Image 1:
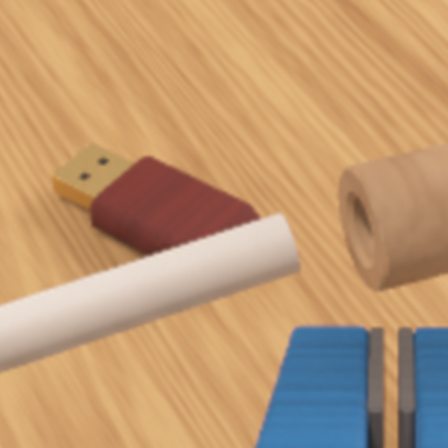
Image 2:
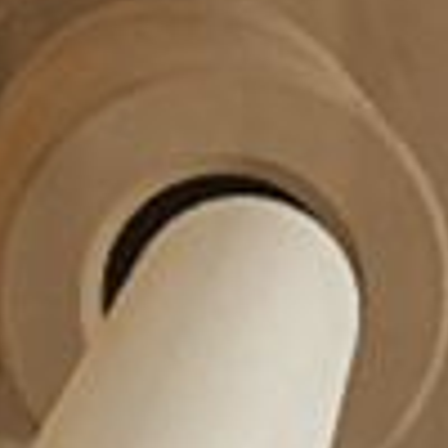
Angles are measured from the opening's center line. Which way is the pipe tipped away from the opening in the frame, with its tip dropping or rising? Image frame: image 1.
rising
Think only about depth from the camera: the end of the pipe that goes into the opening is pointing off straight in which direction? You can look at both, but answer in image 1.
Toward the camera
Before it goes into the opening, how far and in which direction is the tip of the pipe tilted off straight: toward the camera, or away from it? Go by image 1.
5° toward the camera
